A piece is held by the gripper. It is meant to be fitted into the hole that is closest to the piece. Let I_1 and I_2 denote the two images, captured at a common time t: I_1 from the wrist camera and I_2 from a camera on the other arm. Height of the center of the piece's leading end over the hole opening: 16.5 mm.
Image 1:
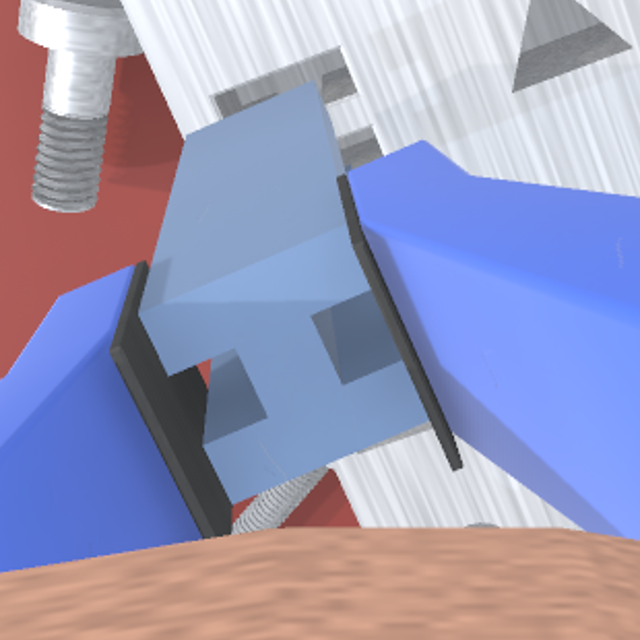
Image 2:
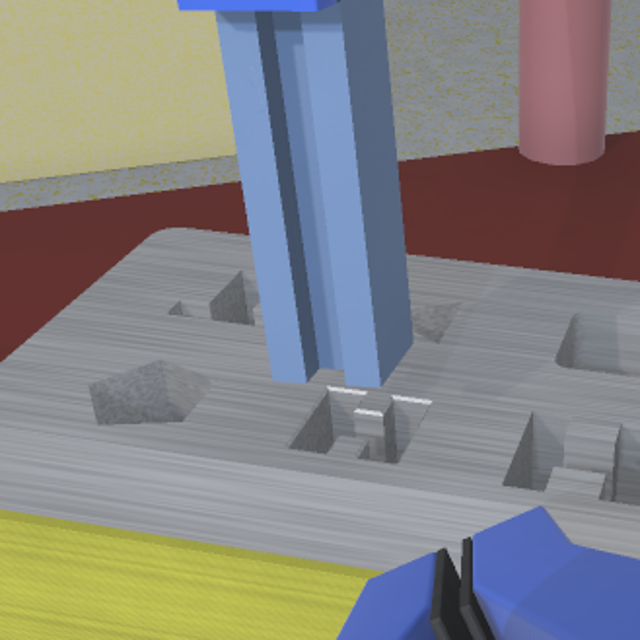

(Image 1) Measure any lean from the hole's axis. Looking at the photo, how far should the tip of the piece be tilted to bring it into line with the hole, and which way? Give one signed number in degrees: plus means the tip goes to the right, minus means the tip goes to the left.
3°
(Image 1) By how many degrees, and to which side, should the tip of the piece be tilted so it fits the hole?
3° to the right
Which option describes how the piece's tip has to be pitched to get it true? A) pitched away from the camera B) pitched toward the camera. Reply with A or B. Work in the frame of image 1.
B
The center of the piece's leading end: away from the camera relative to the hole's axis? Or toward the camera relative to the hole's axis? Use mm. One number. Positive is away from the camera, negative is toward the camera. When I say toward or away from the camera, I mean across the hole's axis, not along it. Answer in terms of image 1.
0.8
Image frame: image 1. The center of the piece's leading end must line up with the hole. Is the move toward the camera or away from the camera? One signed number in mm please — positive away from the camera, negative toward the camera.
-0.8
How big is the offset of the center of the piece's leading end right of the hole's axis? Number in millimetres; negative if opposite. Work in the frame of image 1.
-3.1
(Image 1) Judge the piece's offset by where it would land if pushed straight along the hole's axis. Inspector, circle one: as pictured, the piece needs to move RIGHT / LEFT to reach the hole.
Right
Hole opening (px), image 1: (302, 134)
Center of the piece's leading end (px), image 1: (278, 169)
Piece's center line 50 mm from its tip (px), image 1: (283, 266)
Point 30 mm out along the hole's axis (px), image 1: (294, 197)
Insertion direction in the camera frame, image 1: [0.00, -0.31, 0.95]
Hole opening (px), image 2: (360, 423)
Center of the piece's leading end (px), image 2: (345, 361)
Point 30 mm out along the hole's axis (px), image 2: (349, 293)
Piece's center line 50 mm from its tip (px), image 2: (313, 100)
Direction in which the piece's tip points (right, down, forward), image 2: [0.02, 0.87, 0.49]
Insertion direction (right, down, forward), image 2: [-0.03, 0.81, 0.59]
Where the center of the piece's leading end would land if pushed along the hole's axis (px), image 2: (351, 431)
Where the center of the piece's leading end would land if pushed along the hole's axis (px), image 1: (283, 136)
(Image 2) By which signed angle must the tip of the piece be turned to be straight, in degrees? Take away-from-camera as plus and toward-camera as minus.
+7°
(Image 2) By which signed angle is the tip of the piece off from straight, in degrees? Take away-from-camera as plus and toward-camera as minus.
-7°
